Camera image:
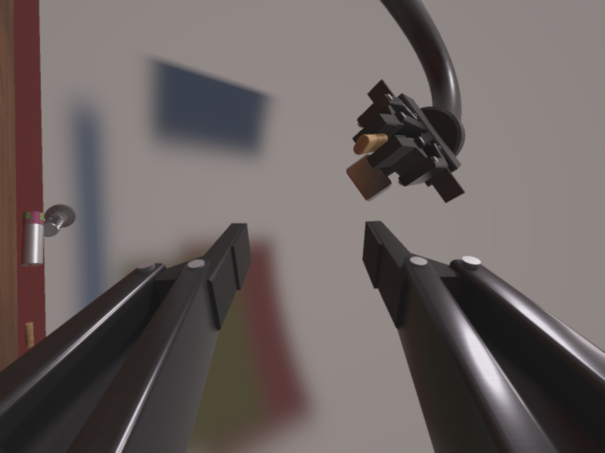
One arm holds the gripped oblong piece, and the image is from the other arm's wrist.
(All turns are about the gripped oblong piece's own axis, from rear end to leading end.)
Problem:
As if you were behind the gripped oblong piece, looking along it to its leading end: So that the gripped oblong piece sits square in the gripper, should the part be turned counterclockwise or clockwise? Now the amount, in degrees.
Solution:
Counterclockwise, 17 degrees
